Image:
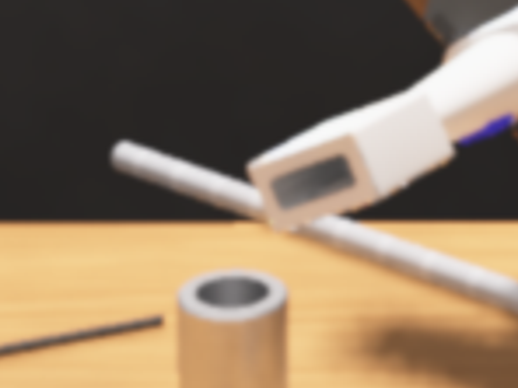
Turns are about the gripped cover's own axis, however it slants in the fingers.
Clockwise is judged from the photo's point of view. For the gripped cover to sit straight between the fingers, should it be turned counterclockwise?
yes
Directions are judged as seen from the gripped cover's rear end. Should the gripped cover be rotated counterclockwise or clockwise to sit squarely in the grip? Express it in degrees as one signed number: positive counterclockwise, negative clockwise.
-20
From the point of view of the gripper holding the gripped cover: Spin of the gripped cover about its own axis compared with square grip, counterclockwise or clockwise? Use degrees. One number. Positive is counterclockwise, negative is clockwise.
20
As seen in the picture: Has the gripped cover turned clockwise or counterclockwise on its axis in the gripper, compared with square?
clockwise
